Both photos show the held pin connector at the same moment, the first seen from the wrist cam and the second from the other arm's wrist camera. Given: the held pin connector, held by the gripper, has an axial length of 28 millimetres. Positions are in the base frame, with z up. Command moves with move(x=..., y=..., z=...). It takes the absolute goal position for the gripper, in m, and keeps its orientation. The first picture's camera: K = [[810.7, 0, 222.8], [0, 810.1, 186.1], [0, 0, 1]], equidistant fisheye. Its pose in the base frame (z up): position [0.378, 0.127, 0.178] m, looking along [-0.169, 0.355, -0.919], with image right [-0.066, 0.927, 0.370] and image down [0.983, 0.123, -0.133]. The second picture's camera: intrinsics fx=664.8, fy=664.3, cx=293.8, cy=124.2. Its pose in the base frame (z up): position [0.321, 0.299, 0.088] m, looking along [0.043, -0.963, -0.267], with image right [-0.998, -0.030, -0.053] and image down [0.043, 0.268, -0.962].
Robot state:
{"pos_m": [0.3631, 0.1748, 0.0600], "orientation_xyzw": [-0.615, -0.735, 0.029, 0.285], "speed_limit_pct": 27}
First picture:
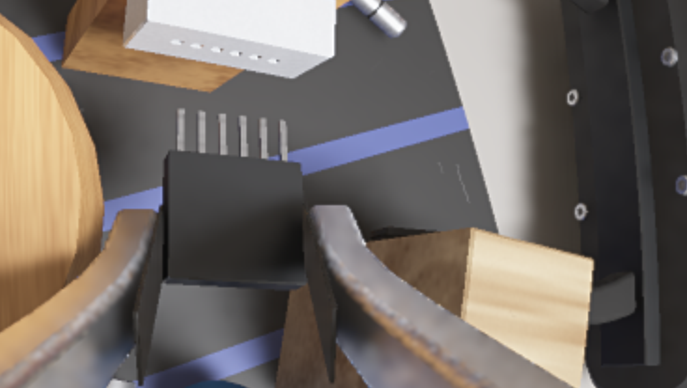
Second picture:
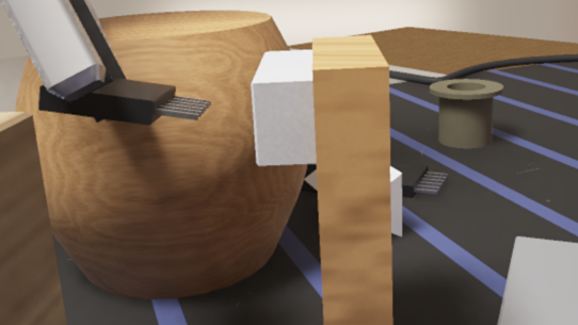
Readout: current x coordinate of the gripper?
0.3631
